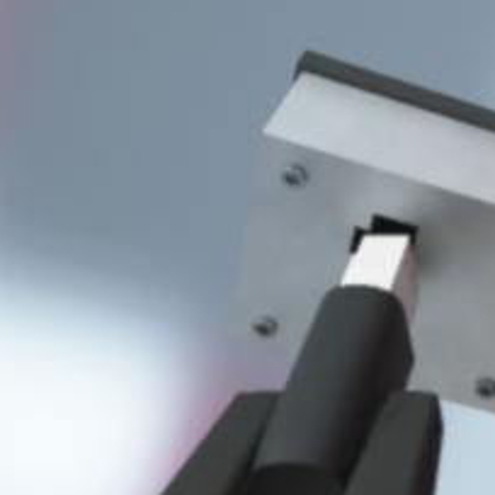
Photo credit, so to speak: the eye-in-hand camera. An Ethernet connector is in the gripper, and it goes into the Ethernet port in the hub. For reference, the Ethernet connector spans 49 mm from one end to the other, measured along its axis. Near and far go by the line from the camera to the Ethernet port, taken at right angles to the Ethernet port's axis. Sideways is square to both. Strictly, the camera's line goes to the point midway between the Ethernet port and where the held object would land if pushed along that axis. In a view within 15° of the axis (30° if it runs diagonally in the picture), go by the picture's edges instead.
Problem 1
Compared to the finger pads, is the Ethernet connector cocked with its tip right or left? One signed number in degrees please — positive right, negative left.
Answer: 0
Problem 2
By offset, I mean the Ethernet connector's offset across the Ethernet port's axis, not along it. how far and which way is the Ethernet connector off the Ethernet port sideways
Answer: 2 mm right
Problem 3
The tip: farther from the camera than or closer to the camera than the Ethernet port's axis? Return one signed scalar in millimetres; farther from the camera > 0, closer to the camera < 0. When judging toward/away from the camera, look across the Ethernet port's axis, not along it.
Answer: 1
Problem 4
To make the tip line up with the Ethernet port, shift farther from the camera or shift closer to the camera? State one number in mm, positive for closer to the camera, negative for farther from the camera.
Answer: 1
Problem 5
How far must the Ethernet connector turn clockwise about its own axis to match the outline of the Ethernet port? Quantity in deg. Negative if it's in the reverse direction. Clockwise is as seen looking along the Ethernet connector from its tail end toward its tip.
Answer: 21
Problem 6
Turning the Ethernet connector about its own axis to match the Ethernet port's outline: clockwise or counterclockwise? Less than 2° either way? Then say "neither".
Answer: clockwise
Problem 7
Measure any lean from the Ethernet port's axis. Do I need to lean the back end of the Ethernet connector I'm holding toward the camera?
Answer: Yes.
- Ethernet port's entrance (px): (388, 250)
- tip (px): (393, 266)
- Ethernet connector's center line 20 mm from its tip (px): (361, 353)
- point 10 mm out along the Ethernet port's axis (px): (372, 288)
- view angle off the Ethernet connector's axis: 40°
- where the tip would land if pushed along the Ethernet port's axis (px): (397, 256)
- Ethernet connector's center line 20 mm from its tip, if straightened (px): (360, 347)
